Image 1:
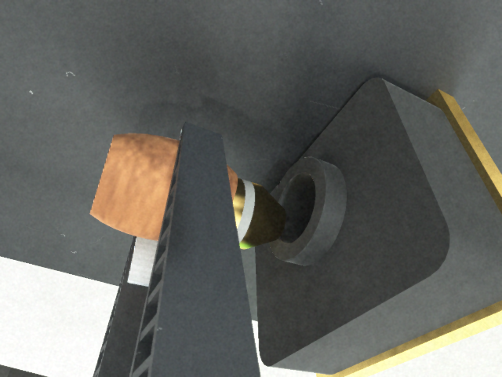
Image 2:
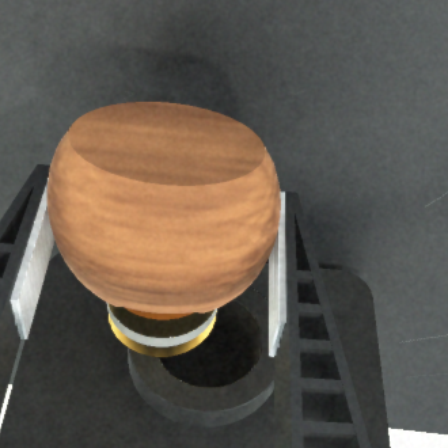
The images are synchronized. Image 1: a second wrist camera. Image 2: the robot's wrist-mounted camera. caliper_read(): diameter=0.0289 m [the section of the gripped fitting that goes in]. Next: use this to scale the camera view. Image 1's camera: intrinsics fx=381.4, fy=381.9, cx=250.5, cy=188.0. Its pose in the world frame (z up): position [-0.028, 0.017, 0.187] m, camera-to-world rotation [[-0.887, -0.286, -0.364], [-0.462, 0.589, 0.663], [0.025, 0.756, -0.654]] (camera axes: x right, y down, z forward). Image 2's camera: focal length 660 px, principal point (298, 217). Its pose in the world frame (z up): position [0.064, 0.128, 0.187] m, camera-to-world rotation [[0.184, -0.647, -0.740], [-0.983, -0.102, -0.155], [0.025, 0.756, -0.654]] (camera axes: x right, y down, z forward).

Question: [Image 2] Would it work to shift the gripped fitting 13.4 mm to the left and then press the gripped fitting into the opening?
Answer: Not yet. That move goes the wrong way. Move the gripped fitting 13.4 mm to the right. Then guide it straight in.
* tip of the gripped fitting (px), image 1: (277, 223)
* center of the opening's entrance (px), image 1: (293, 207)
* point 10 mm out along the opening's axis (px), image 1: (273, 200)
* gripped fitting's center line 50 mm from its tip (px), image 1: (168, 194)
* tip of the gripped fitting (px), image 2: (162, 333)
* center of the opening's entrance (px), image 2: (209, 337)
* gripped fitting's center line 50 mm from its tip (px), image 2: (166, 223)
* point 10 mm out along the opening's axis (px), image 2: (212, 319)
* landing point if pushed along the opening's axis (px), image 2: (162, 334)
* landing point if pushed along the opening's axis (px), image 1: (277, 223)
